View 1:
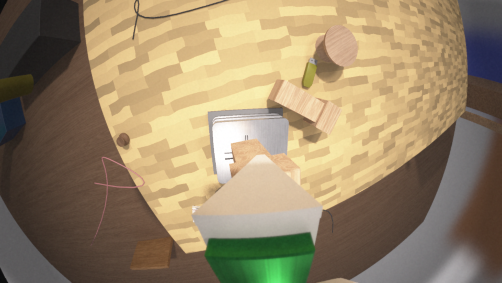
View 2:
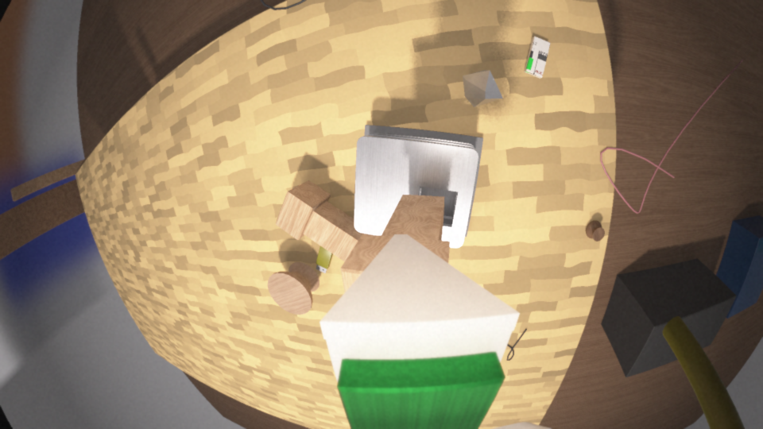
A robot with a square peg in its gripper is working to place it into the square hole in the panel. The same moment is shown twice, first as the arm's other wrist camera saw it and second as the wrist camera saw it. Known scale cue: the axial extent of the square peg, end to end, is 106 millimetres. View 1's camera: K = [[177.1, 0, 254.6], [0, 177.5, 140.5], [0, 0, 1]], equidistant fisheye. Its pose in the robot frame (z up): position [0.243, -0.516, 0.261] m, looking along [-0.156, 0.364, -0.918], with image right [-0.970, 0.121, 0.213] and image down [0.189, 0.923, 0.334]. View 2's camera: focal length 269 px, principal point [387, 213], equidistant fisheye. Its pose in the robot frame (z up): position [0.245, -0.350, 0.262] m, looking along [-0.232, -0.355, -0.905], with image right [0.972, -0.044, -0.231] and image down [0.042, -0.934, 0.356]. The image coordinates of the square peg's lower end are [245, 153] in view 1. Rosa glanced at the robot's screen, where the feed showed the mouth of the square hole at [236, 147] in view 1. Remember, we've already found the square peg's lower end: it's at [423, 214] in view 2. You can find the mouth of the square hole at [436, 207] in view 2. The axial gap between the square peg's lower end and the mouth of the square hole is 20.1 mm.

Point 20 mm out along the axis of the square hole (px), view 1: [237, 154]
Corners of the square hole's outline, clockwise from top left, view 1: [222, 137], [247, 135], [248, 157], [224, 160]
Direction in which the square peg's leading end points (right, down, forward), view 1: [-0.22, -0.27, 0.94]
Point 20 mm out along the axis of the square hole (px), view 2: [434, 216]
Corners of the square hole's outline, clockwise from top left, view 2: [419, 186], [458, 191], [452, 227], [415, 222]
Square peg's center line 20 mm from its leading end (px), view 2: [419, 226]
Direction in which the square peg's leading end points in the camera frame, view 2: [0.24, -0.42, 0.88]
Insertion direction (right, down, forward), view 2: [0.23, -0.36, 0.91]
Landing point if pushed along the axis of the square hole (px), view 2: [425, 206]
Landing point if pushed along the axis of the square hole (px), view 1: [242, 147]

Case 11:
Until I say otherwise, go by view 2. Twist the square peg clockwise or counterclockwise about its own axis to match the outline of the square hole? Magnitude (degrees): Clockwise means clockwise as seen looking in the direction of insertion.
Clockwise, 5°

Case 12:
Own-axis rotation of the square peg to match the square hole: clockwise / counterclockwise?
Clockwise

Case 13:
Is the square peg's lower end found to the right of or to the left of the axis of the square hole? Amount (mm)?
Left, 9 mm

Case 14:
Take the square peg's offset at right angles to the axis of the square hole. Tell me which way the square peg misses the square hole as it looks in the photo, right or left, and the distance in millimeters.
Left, 9 millimeters

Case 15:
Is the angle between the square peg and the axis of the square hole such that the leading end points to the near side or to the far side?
Near side

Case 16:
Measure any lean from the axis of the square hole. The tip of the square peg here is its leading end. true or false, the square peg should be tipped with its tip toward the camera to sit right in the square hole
false
